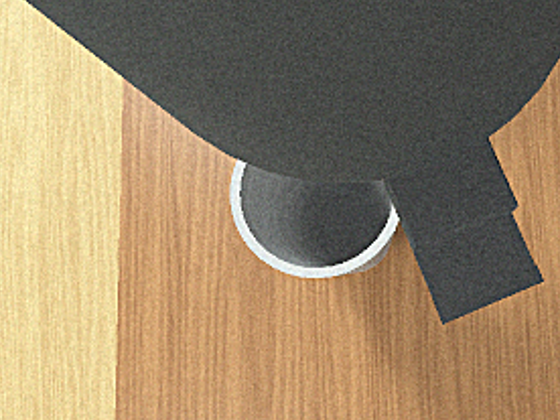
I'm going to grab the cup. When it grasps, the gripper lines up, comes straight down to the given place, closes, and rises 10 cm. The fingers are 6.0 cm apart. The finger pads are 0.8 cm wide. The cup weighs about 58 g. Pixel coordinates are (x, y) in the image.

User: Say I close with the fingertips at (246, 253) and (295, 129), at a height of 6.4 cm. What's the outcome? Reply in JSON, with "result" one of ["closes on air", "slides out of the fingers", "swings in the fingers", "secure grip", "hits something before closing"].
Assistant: {"result": "slides out of the fingers"}
